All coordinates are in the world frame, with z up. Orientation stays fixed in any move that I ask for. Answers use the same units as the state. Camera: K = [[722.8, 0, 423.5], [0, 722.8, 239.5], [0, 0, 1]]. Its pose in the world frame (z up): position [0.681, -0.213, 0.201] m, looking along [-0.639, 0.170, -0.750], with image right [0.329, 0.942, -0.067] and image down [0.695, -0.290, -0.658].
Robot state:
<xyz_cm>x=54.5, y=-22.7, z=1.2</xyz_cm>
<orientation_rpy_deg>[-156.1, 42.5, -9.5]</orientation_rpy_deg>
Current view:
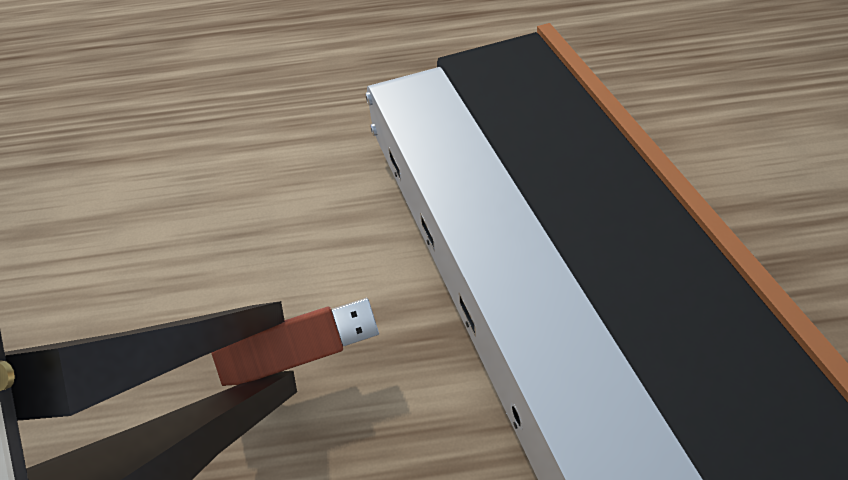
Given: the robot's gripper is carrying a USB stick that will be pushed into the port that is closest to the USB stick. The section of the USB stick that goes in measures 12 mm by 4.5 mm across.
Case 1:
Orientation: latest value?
[-156.1, 42.5, -9.5]
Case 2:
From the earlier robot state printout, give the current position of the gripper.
x=54.5, y=-22.7, z=1.2
